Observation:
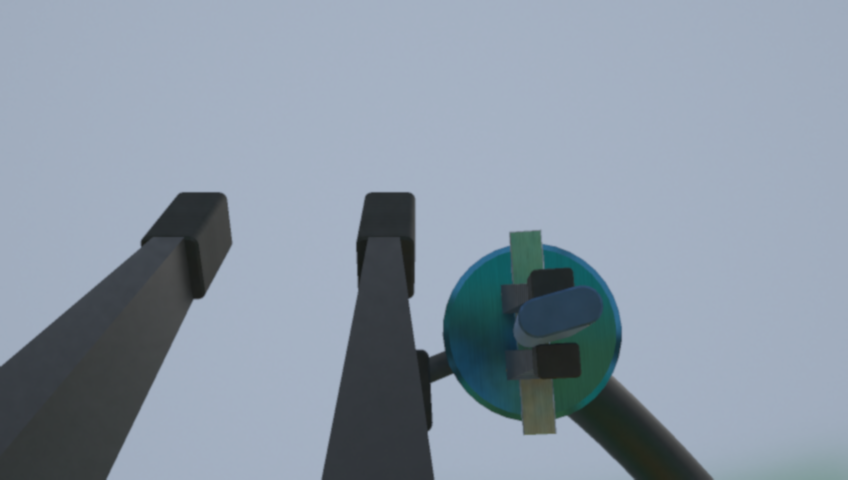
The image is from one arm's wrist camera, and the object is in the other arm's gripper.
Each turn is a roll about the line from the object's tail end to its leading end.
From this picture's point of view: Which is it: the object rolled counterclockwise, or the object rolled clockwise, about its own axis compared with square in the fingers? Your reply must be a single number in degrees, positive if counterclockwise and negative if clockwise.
13
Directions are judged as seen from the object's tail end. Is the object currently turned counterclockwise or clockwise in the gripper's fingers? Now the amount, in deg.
clockwise, 13°
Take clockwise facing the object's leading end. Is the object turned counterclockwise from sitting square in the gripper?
yes
